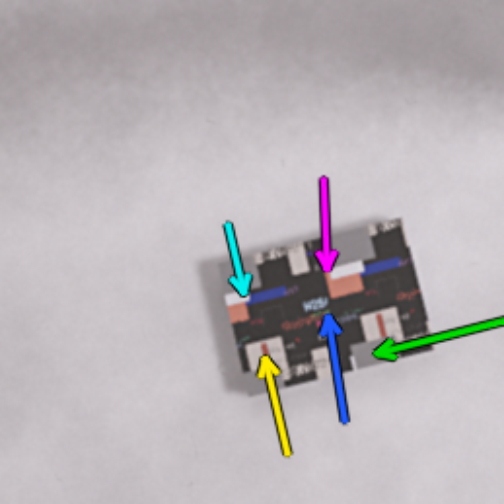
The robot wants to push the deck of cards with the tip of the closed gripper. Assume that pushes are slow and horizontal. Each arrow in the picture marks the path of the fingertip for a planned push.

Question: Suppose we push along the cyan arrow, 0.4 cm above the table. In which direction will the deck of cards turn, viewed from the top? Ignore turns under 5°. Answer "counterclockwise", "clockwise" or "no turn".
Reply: counterclockwise

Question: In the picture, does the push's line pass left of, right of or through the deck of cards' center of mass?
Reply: Left of it

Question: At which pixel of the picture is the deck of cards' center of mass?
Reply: (327, 306)

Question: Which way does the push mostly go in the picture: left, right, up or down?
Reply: down

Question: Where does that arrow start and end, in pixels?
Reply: From (228, 224) to (243, 292)
